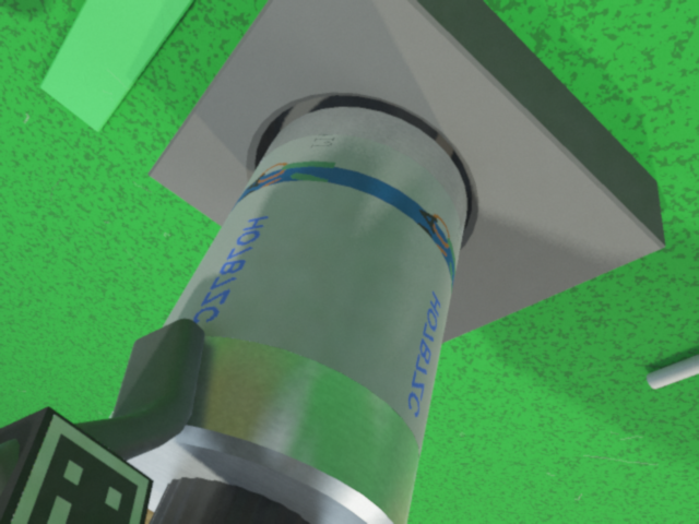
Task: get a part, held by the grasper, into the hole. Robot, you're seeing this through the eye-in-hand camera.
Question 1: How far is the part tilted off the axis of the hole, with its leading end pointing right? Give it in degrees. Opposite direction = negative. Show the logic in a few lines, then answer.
Leading end at [364, 193]
50 mm back along its center line: [311, 331]
If it were straight, that would be at [312, 332]
The difference has a component of 0.4 px left
At about 4.31 px/mm, that's 0.4 / 4.31 = 0.1 mm
Its rear end leans asin(0.1 / 50) = 0° that way
Final answer: 0
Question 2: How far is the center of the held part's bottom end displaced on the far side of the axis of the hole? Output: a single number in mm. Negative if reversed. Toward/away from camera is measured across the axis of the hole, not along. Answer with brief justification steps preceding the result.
Leading end at [364, 193], hole at [358, 198]
Gap along the axis ≈ 1.5 mm
Pushed straight in, it lands at [365, 190]
Its miss has a component of 10.4 px towards the camera
Scale that way ≈ 2.51 px/mm
Offset = 10.4 / 2.51 = 4.1 mm
Final answer: -4.1
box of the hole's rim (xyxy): [253, 99, 470, 274]
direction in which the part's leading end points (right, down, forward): [0.26, -0.72, 0.65]
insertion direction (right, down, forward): [0.26, -0.72, 0.64]
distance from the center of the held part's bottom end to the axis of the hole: 4.3 mm
